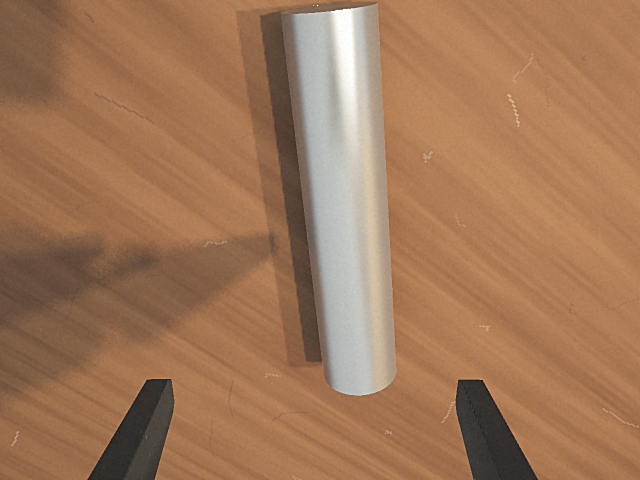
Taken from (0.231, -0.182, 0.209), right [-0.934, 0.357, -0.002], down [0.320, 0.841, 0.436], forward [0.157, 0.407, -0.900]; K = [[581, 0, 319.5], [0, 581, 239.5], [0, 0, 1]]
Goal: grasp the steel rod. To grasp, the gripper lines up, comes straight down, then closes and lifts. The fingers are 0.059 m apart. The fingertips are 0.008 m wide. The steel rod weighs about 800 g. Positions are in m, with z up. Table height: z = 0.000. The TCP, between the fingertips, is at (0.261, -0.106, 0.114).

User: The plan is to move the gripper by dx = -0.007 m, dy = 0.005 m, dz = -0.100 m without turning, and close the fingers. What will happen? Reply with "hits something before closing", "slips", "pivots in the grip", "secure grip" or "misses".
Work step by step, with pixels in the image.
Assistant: Open fingertips: (259, 213) and (421, 213)
Their height above the table: 0.015 m
Way in: clear.
The fingers overlap it by 0.016 m from their tips.
Width at the pads: 0.030 m
Once gripped, the pads press on it about 5° from head-on.
Weight: about 800 g
Center of mass: (346, 215), 0.001 m horizontally from the middle of where it's gripped
The pads can hold that.
Answer: secure grip

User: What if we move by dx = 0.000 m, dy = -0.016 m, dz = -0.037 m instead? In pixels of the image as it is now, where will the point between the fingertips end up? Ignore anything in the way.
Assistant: (294, 248)

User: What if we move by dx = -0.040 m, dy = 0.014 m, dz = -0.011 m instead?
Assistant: (504, 353)
